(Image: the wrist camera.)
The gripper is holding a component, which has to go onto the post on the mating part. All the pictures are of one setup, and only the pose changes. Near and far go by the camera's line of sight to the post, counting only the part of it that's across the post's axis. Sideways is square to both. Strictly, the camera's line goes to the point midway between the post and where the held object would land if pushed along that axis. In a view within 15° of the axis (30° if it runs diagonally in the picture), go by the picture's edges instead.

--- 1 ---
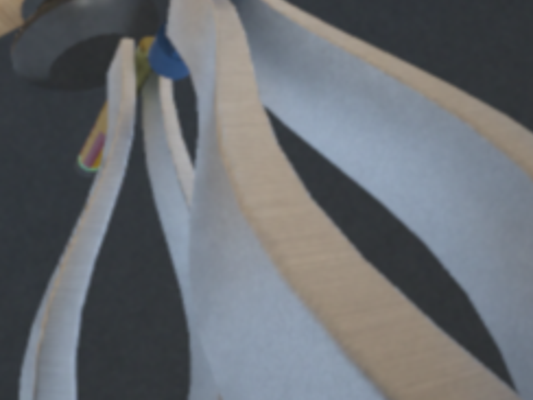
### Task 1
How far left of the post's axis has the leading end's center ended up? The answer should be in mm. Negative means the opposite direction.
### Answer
-5.6
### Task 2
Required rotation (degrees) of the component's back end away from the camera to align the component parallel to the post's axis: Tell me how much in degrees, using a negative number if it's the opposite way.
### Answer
-1
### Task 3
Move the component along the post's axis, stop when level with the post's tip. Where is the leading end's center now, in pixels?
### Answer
(157, 80)
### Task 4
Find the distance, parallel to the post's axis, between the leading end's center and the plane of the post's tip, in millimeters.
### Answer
11.4 mm

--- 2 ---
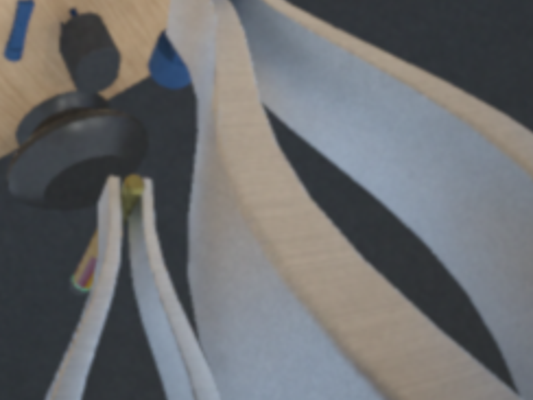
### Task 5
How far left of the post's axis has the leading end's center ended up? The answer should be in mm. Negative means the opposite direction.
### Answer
4.2
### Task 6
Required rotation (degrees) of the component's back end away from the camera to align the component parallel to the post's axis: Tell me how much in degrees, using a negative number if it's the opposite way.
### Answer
-2
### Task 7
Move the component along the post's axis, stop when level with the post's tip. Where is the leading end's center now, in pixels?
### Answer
(122, 177)
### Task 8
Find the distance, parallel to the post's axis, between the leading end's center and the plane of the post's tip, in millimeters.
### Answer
53.2 mm

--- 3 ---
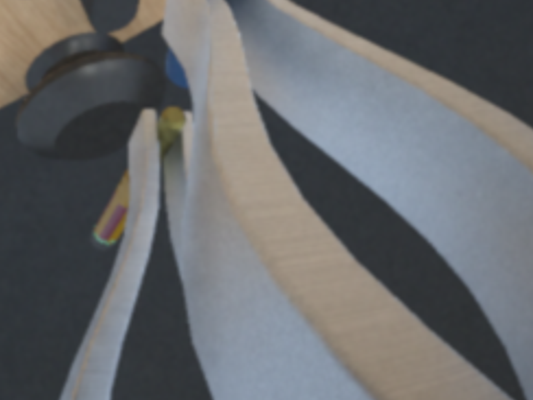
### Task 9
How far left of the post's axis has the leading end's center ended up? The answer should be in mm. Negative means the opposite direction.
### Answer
2.3
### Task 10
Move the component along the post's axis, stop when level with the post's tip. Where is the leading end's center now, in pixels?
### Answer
(172, 101)
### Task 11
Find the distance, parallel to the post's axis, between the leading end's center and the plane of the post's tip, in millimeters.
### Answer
14.9 mm

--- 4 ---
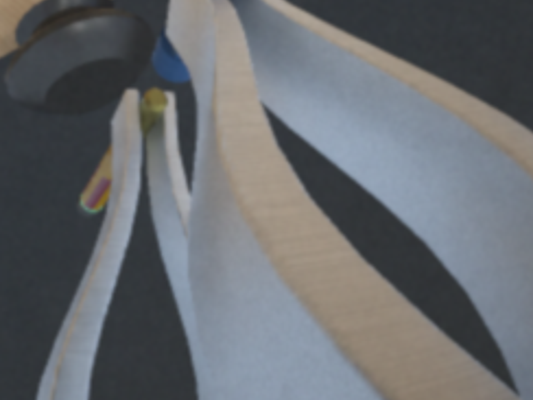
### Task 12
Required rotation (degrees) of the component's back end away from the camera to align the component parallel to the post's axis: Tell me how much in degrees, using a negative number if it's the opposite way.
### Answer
-2
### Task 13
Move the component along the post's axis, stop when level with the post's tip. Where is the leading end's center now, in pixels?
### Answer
(157, 91)
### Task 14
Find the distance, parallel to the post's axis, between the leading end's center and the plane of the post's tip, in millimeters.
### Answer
15.5 mm

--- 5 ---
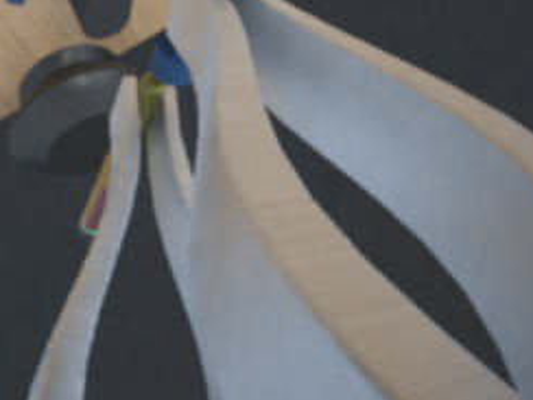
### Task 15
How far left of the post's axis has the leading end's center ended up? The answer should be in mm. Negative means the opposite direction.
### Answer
-2.5
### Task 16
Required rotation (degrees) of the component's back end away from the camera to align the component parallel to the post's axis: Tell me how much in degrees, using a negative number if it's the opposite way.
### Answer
0
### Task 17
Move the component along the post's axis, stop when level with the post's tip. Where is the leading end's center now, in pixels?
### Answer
(167, 80)
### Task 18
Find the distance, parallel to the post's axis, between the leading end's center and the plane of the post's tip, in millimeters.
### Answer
5.4 mm

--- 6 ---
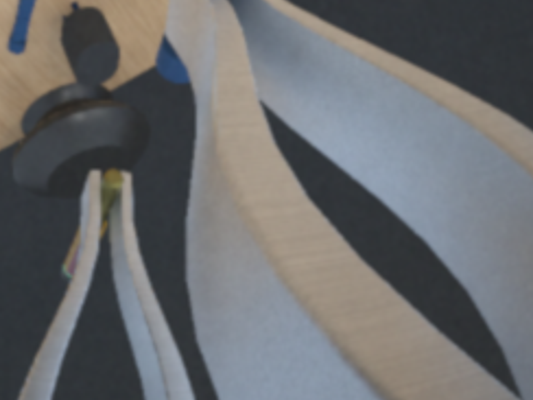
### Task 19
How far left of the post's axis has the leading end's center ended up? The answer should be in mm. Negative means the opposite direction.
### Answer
-3.8
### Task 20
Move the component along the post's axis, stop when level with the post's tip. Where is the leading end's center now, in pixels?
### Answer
(125, 183)
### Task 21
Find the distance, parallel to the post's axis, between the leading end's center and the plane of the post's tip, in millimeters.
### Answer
63.3 mm

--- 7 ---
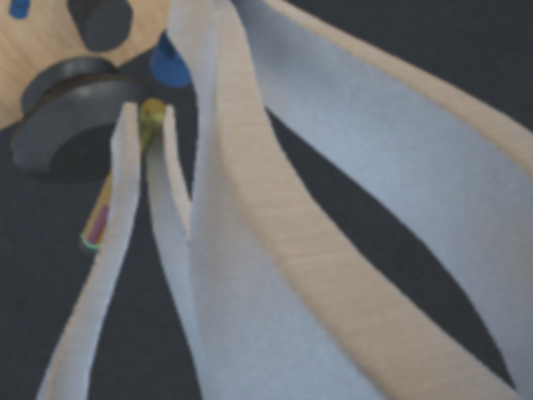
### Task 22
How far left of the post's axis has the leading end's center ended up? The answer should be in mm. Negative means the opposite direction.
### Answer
0.0
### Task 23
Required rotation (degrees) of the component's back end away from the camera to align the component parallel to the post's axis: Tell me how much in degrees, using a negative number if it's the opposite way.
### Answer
0
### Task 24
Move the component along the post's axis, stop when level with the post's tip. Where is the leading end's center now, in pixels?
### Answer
(155, 107)
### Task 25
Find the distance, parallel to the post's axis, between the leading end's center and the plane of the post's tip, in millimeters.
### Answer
16.8 mm

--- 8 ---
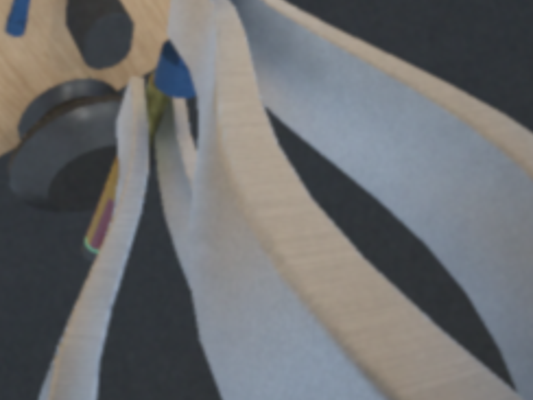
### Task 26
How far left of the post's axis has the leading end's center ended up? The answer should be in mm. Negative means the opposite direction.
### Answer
-3.3
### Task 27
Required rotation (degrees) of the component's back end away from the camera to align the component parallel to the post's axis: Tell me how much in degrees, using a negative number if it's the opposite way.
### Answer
-9
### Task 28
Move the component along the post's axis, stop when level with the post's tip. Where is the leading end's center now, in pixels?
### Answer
(175, 87)
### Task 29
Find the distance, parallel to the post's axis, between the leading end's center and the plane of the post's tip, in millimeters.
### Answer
1.8 mm
